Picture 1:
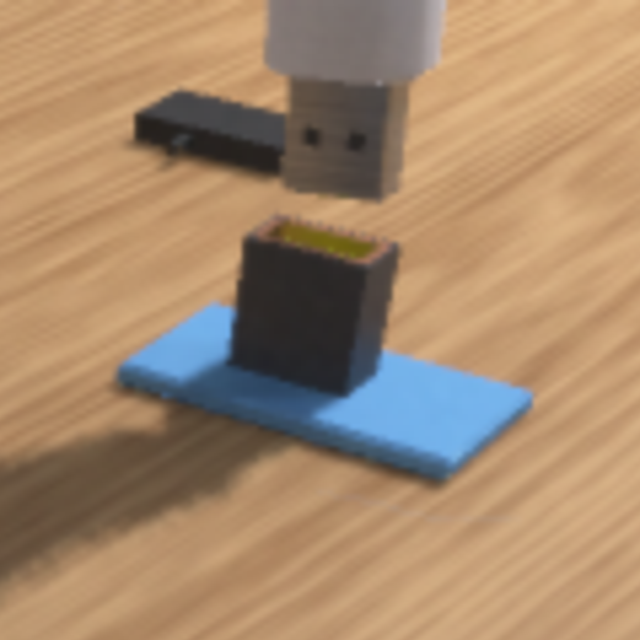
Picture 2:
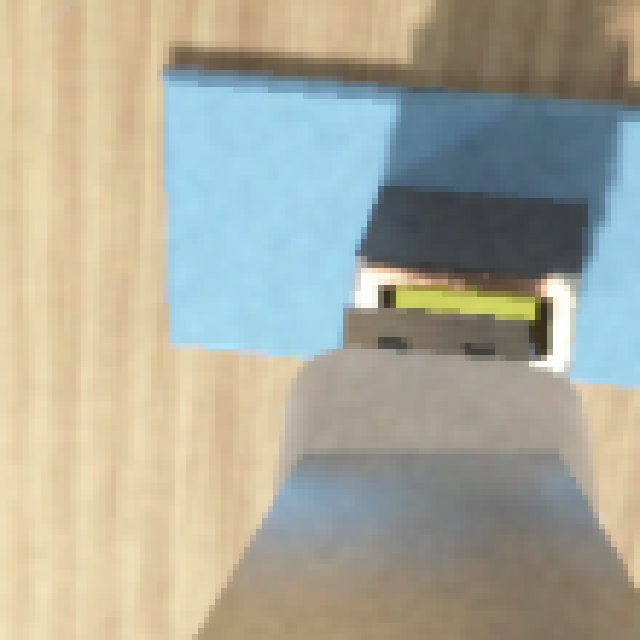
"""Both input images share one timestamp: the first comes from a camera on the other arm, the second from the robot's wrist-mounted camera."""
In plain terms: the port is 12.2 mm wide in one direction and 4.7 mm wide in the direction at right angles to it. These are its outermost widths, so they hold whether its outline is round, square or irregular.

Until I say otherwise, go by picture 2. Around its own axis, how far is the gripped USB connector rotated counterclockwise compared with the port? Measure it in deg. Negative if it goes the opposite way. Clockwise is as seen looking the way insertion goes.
-2
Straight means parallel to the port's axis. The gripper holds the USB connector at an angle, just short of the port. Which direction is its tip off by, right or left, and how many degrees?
Left, 6 degrees
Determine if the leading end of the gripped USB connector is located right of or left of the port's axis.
Left
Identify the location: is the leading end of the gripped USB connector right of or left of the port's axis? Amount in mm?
Left, 1.6 mm
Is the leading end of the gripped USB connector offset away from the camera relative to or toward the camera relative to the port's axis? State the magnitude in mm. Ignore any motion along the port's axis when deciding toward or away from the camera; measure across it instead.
Toward, 0.5 mm
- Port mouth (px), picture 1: (322, 240)
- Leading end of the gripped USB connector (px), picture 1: (340, 191)
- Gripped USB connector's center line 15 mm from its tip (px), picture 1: (352, 35)
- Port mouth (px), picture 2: (463, 320)
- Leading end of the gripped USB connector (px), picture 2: (433, 342)
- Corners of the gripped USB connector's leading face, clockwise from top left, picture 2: (343, 303), (529, 318), (521, 381), (339, 366)
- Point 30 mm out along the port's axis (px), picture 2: (415, 536)
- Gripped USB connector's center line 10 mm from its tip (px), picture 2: (434, 412)
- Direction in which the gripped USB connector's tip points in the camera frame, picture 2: [0.00, -0.57, 0.82]
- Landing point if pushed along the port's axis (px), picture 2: (442, 308)
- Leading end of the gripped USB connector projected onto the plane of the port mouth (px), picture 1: (331, 245)
